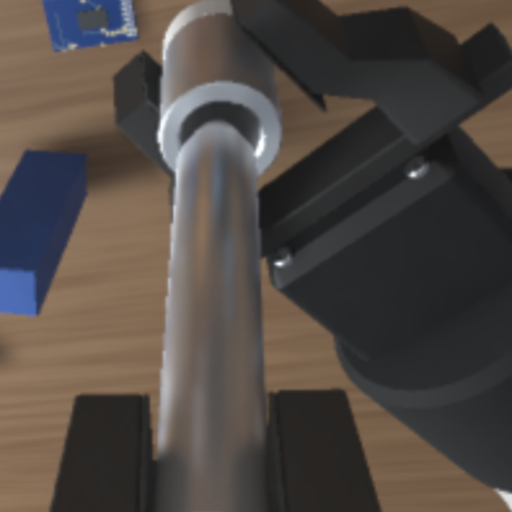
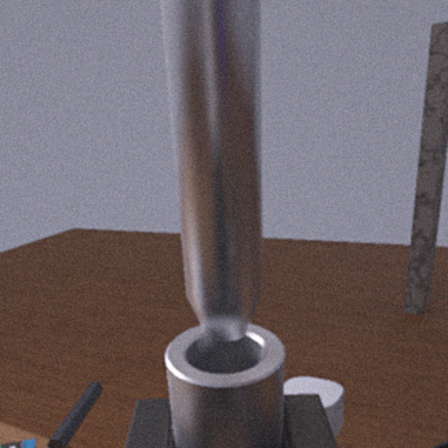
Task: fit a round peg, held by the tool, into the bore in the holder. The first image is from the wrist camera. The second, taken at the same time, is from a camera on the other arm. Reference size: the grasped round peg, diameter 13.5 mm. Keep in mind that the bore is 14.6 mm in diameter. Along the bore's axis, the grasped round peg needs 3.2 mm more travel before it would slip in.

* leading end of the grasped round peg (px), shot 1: (216, 140)
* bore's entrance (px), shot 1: (220, 138)
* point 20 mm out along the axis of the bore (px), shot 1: (222, 201)
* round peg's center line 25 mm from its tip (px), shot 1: (215, 220)
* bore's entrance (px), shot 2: (224, 350)
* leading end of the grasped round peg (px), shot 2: (226, 330)
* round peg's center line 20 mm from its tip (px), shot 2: (221, 225)
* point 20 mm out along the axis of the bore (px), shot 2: (220, 248)
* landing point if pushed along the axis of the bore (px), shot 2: (226, 345)
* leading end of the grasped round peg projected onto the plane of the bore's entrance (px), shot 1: (216, 130)
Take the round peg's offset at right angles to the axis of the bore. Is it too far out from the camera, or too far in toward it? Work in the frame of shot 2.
Too far out from the camera, 1.7 mm.
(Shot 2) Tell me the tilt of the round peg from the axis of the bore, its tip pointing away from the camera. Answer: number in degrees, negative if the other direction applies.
-1
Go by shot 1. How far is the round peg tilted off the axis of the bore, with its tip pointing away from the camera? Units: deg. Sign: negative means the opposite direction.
1
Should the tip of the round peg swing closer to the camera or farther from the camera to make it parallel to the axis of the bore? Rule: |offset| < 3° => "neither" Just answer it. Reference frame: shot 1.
neither
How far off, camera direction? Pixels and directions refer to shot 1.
1.6 mm too close to the camera.
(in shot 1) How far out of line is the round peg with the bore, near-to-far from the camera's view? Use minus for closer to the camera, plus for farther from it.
-1.6 mm
